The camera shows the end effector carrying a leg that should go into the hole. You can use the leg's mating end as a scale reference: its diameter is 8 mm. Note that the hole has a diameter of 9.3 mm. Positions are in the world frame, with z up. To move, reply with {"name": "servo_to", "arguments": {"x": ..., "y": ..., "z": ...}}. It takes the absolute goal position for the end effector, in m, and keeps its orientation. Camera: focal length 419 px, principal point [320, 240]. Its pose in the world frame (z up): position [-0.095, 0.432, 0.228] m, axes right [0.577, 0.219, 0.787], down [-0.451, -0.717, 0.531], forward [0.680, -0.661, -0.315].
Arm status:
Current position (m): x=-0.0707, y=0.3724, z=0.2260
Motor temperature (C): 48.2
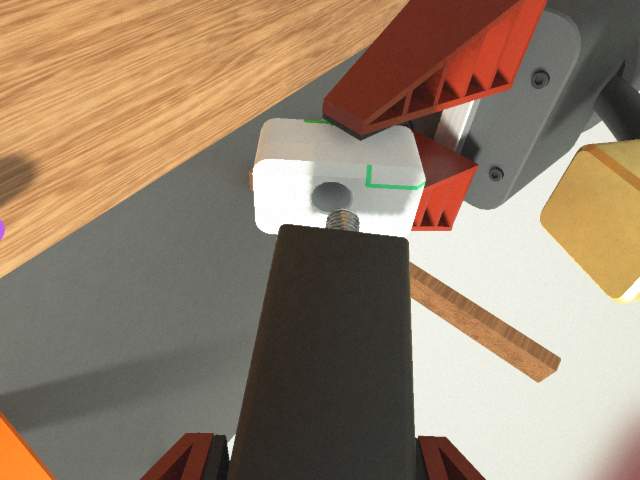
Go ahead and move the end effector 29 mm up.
{"name": "servo_to", "arguments": {"x": -0.0707, "y": 0.3724, "z": 0.2550}}

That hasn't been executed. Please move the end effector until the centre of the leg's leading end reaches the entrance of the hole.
{"name": "servo_to", "arguments": {"x": -0.0693, "y": 0.3749, "z": 0.2209}}
